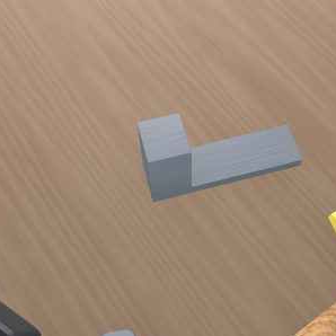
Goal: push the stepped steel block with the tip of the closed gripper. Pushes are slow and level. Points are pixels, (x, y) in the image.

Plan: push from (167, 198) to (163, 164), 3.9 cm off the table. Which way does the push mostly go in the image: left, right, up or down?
up

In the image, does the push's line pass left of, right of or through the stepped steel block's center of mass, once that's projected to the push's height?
Left of it

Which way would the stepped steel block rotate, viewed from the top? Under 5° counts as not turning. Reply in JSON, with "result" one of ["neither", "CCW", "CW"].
{"result": "CW"}
